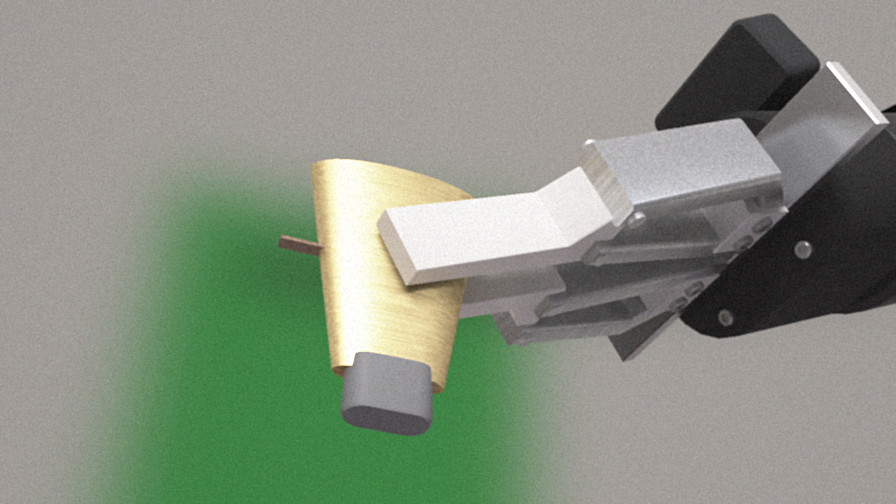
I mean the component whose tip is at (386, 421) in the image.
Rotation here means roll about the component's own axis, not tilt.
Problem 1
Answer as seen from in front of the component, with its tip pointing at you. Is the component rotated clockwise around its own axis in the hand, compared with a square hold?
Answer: No
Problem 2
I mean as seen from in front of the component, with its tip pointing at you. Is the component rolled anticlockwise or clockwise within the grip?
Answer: Anticlockwise
